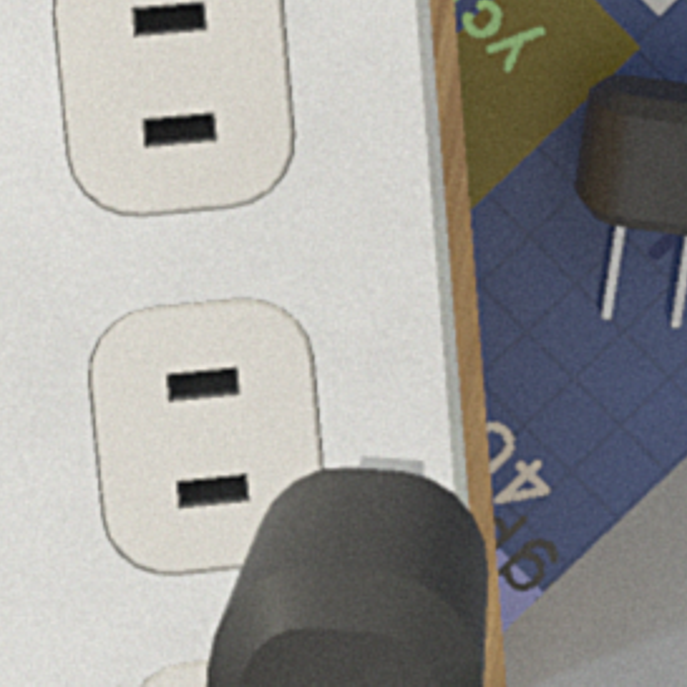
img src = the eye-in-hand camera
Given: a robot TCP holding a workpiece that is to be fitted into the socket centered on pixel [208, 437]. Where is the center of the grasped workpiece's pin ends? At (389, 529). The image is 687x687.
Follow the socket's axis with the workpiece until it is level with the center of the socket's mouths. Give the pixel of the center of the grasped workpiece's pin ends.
(386, 421)
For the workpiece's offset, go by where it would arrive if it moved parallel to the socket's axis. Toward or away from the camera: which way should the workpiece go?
Away from the camera
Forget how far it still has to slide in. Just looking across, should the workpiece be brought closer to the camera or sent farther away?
farther away
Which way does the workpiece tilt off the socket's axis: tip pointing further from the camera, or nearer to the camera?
Further
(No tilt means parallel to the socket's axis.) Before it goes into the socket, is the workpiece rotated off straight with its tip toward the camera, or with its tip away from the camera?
It's rotated with its tip away from the camera.
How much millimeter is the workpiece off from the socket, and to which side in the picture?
20 mm to the right
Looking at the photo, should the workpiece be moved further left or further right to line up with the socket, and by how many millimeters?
Further left, 20 mm
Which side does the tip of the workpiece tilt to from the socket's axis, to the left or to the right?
Right
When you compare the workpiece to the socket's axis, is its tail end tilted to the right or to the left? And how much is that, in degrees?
Left, 7.2°
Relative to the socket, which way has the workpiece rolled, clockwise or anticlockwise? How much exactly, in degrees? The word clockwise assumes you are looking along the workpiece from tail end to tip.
Clockwise, 6.9°
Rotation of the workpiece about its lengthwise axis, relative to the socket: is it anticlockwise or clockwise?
Clockwise
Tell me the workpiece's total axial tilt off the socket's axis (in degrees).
10.3°
